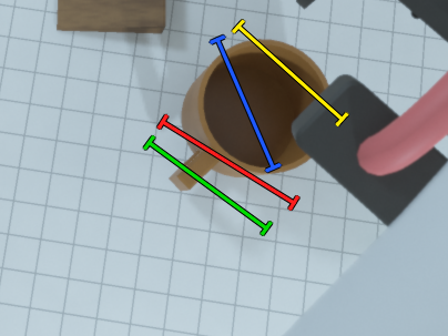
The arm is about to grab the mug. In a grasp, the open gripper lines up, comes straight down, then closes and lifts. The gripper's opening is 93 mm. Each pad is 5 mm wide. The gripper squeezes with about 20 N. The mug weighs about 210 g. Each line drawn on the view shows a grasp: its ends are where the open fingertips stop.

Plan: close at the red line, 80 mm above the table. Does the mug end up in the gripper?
No
